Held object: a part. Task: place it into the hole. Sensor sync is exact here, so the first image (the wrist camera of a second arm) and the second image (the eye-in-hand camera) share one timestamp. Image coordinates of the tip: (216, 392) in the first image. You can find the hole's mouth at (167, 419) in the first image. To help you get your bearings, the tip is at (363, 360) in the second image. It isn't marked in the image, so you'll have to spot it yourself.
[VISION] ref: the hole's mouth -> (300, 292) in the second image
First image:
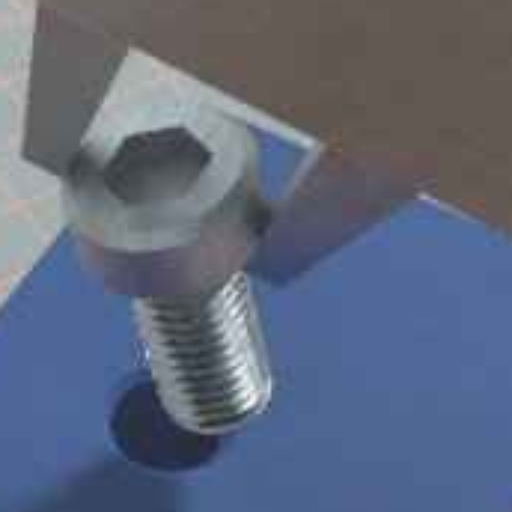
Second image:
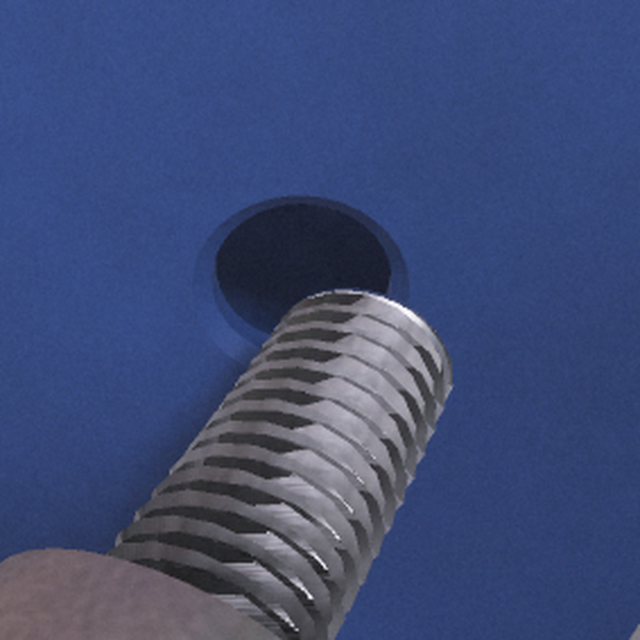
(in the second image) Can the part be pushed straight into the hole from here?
No. Tilt the part's back end 17° to the right and 5° nearer to the camera, pivoting on its tip. Move the part 7.6 mm to the left. Then guide it straight in.
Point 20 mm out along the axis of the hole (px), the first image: (182, 353)
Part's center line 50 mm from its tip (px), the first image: (165, 203)
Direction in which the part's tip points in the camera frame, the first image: [0.31, 0.56, 0.77]
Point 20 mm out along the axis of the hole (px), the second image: (285, 391)
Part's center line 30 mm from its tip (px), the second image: (244, 560)
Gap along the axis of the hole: 13.0 mm
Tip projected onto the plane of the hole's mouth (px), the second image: (365, 298)
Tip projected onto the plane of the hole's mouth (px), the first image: (206, 434)

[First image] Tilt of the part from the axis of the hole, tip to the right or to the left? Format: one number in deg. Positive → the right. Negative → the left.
18

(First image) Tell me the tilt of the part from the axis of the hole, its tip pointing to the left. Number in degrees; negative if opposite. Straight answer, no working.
-18

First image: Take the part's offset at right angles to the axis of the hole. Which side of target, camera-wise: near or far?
Near.
